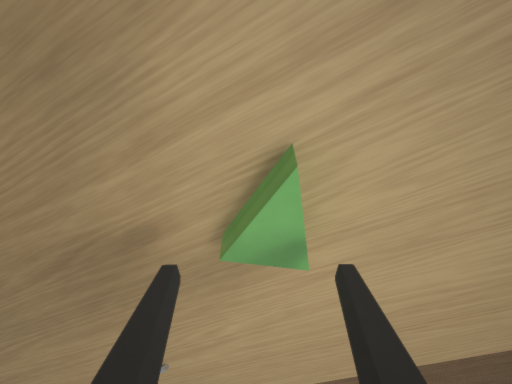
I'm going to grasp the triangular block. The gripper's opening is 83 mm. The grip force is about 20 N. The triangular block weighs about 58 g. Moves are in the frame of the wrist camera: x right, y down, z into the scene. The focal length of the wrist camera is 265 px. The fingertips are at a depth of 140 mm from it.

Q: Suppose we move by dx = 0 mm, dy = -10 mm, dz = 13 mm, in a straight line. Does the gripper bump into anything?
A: No.

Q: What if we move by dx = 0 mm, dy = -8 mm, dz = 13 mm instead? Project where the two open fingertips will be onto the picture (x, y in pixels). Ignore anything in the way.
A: (185, 250) and (329, 249)

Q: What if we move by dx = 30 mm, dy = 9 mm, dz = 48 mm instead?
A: (240, 263) and (358, 263)
